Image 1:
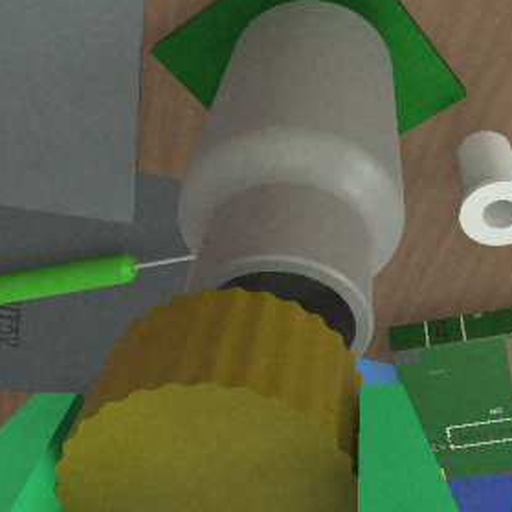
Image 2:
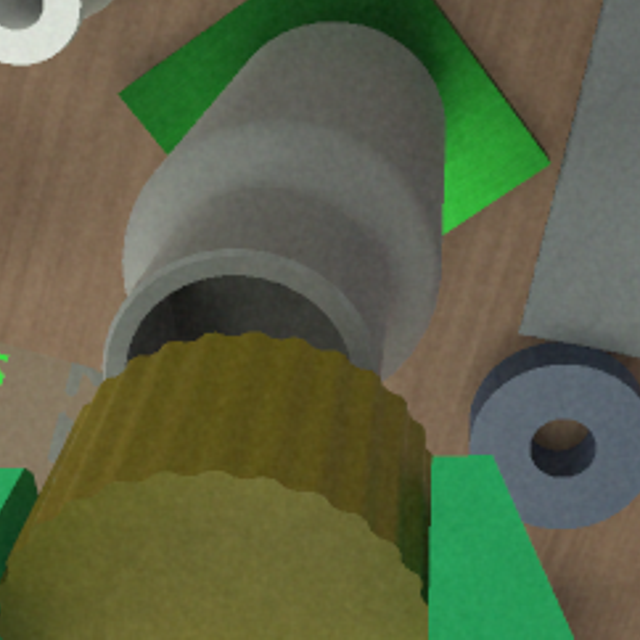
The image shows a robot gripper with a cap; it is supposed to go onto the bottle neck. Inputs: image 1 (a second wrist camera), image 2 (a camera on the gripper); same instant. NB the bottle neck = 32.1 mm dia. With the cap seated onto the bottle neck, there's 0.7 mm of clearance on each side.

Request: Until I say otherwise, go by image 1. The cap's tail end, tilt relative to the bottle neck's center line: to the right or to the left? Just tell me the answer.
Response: Left
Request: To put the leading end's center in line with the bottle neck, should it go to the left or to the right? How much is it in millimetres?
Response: Right, 4.8 mm
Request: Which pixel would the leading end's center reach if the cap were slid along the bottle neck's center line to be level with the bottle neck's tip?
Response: (249, 318)
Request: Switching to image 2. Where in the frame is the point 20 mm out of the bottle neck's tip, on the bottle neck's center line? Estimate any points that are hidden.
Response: (190, 507)
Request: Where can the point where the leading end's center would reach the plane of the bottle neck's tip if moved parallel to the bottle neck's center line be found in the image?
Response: (278, 400)
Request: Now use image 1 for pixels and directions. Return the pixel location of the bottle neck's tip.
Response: (276, 328)
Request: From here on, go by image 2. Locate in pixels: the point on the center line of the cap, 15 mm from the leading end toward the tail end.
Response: (219, 624)
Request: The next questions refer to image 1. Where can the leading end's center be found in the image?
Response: (235, 392)
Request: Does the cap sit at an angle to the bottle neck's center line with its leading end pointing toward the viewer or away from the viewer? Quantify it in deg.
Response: Away, 8°
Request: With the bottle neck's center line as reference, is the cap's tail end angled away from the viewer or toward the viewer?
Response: Toward
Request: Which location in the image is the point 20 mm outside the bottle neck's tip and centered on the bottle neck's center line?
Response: (260, 448)
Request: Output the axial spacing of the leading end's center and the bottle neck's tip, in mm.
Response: 13.3 mm
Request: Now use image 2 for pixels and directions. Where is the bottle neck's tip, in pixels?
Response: (239, 380)
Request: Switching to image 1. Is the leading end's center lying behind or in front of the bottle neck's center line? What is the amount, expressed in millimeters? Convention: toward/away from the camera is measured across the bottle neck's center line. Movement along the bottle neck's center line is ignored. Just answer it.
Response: In front, 1.8 mm
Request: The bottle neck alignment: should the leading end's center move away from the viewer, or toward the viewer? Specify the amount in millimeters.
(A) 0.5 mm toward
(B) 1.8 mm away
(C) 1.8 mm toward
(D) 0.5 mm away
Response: B
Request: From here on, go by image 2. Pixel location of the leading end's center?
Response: (253, 481)
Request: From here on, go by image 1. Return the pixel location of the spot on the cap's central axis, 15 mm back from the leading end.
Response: (211, 491)
